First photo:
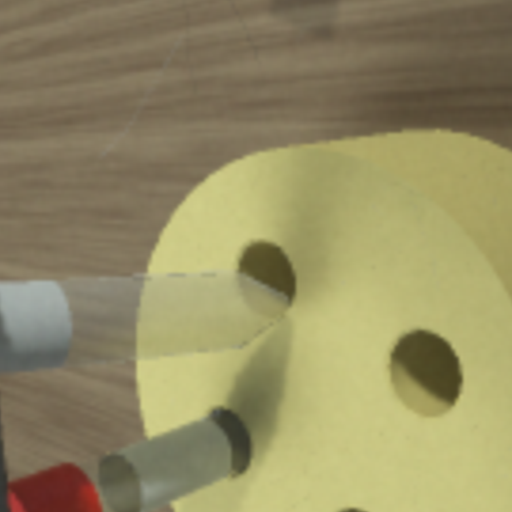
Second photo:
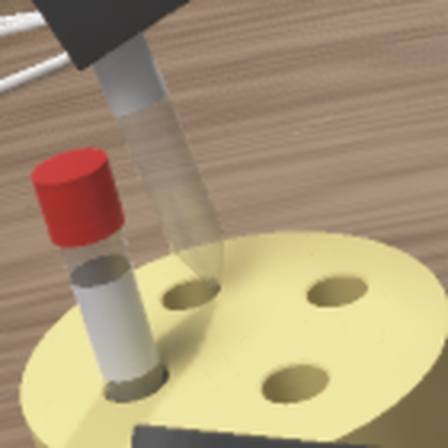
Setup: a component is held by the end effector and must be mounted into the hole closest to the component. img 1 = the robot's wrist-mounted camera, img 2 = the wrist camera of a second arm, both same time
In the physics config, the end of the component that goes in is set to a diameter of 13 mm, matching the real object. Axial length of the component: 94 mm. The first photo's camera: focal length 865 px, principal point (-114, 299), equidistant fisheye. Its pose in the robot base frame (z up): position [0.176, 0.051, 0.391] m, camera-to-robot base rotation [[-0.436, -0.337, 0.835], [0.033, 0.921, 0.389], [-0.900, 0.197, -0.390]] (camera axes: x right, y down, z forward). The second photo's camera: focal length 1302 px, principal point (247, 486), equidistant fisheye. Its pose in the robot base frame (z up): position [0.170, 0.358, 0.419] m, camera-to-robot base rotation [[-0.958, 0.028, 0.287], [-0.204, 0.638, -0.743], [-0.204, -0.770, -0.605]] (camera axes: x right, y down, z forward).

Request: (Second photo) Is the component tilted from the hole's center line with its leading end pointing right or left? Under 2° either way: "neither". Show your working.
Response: Leading end at (216, 284)
50 mm back along its center line: (134, 88)
If it were straight, that would be at (166, 86)
The difference has a component of 31.3 px left
At about 4.63 px/mm, that's 31.3 / 4.63 = 6.8 mm
Its back end leans asin(6.8 / 50) = 8° that way, so its leading end points right
Answer: right

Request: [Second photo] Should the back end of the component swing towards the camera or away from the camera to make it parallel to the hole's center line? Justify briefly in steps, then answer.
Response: If it were straight, the component would be seen about 62° from end-on
It's seen about 70° from end-on
Its back end leans 70 - 62 = 8° away from the camera, so its leading end points towards the camera
Answer: towards

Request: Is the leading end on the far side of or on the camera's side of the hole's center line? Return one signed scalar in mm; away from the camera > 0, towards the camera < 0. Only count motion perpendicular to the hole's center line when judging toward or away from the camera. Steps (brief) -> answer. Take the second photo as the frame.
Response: The second photo: leading end at (216, 284), hole at (189, 293)
The first photo: leading end at (285, 305), hole at (263, 280)
Let g be the gap along the axis, d the offset away from the second photo's camera, and s the offset to the right in the second photo
s ≈ 6.7 mm
In the second photo it looks 0.4 mm out along the axis: 0.88 g + 0.47 d - 0.01 s = 0.4
In the first photo it looks 5.1 mm across the axis (down is positive): -0.98 d + 0.18 s = 5.1
Solving: g = 2.7 mm, d = -4.0 mm
Answer: -4.0

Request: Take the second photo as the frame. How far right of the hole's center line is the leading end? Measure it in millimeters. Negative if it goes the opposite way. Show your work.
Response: Leading end at (216, 284), hole at (189, 293)
Gap along the axis ≈ 2.6 mm
Pushed straight in, it lands at (218, 293)
Its miss has a component of 28.6 px right
Scale that way ≈ 4.27 px/mm
Offset = 28.6 / 4.27 = 6.7 mm
Answer: +6.7
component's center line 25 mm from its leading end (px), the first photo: (169, 315)
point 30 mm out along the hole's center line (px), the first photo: (142, 315)
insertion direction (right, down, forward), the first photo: [0.90, -0.20, 0.39]
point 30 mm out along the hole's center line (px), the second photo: (159, 180)
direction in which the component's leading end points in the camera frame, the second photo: [0.35, 0.80, 0.48]
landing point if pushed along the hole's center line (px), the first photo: (294, 302)

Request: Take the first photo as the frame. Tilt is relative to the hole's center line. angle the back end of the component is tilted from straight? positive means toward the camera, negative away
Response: -6°

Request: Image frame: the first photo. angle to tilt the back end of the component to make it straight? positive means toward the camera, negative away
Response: +6°
